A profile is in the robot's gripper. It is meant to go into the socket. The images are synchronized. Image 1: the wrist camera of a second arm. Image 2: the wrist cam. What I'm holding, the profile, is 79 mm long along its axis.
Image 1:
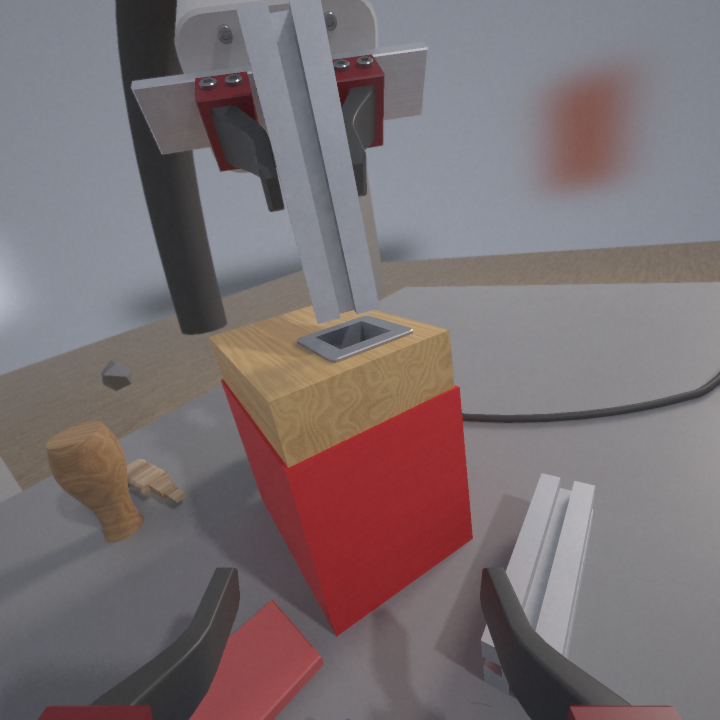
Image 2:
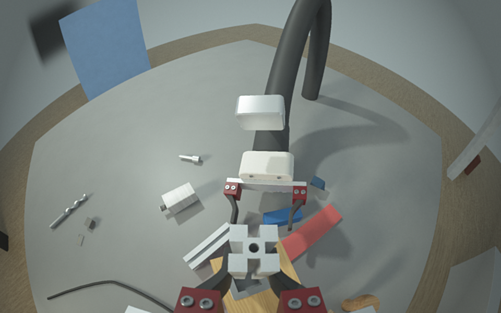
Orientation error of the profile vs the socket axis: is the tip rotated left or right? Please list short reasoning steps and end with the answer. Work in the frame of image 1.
Tip at (344,309)
50 mm back along its center line: (306,142)
If it were straight, that would be at (311,141)
The difference has a component of 4.9 px left
At about 3.49 px/mm, that's 4.9 / 3.49 = 1.4 mm
Its tail end leans asin(1.4 / 50) = 2° that way, so its tip points right
=> right
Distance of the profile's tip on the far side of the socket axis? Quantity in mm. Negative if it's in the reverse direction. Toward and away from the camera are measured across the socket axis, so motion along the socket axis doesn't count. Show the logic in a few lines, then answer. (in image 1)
Tip at (344,309), socket at (352,334)
Gap along the axis ≈ 11.8 mm
Pushed straight in, it lands at (350,342)
Its miss has a component of 7.6 px to the near side
Scale that way ≈ 0.9 px/mm
Offset = 7.6 / 0.9 = 8.4 mm
=> -8.4
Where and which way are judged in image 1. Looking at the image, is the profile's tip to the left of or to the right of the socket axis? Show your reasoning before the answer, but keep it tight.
Tip at (344,309), socket at (352,334)
Gap along the axis ≈ 11.8 mm
Pushed straight in, it lands at (350,342)
Its miss has a component of 2.8 px left
Scale that way ≈ 2.81 px/mm
Offset = 2.8 / 2.81 = 1.0 mm
=> left
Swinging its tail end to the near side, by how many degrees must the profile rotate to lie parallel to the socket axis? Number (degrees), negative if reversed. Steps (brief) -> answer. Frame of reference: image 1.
Tip at (344,309)
50 mm back along its center line: (306,142)
If it were straight, that would be at (311,141)
The difference has a component of 0.1 px to the far side
At about 0.55 px/mm, that's 0.1 / 0.55 = 0.2 mm
Its tail end leans asin(0.2 / 50) = 0° that way
=> 0
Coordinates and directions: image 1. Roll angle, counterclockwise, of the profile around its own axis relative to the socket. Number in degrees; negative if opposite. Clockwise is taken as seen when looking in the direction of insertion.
-20
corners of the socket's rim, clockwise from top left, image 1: (315,337), (361,321), (391,330), (340,349)
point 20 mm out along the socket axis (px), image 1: (341,280)
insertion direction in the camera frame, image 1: [0.17, 0.91, 0.38]
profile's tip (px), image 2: (248,267)
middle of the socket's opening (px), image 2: (245,277)
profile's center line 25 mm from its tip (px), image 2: (249,263)
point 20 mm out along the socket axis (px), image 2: (245,276)
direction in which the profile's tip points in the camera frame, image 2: [-0.04, 0.64, 0.77]
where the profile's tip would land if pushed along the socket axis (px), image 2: (248,268)
